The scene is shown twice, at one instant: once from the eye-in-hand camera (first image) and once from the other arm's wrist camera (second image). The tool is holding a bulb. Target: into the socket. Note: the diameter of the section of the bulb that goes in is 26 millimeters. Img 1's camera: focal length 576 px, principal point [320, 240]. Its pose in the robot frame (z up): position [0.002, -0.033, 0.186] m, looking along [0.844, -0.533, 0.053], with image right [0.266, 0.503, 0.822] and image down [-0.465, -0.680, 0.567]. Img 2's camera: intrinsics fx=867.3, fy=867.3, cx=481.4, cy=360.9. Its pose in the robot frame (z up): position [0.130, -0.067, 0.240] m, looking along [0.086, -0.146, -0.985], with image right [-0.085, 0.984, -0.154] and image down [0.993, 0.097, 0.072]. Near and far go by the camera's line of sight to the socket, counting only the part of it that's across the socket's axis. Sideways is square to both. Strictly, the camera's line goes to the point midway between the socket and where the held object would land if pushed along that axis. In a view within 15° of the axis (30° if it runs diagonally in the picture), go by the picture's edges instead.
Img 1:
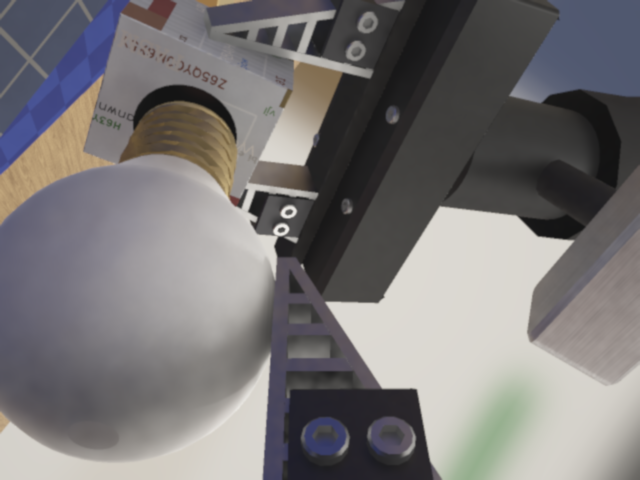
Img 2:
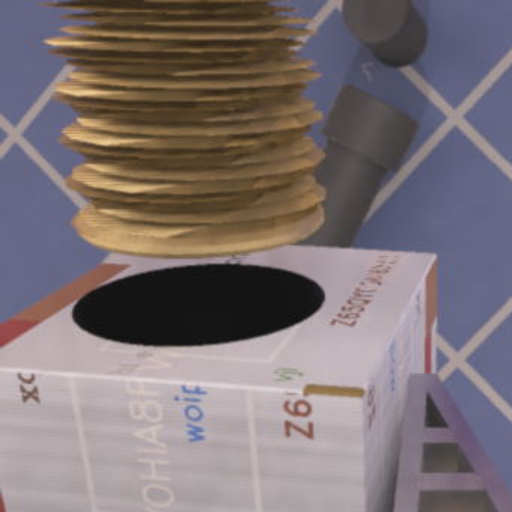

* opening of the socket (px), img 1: [185, 133]
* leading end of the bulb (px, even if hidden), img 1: [186, 146]
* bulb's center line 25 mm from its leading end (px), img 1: [167, 204]
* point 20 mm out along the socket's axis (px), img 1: [171, 173]
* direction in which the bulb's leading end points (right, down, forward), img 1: [-0.02, -0.63, 0.78]
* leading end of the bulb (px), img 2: [205, 226]
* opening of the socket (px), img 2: [203, 300]
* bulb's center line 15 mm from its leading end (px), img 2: [190, 78]
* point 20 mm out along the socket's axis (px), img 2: [183, 116]
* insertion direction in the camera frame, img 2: [-0.03, 0.91, 0.41]
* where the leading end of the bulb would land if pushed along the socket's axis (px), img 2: [213, 304]
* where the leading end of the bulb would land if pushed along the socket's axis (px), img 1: [192, 129]

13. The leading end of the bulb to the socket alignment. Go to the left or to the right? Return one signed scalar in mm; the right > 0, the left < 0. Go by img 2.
-1.0

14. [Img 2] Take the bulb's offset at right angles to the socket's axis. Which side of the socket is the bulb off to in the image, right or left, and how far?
Right, 1.0 mm

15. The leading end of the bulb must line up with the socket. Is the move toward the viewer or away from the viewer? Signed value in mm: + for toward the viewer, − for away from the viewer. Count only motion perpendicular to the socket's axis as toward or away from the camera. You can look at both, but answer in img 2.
-1.8

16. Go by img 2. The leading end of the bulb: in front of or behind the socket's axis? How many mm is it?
1.8 mm in front

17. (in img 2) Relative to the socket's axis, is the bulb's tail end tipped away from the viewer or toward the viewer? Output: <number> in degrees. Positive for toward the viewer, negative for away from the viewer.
0

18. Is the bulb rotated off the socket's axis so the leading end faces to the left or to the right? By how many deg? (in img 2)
0°

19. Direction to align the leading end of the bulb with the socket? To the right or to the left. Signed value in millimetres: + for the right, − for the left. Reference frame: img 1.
-1.3

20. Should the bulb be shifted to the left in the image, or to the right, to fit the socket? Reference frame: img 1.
It should be shifted to the left.
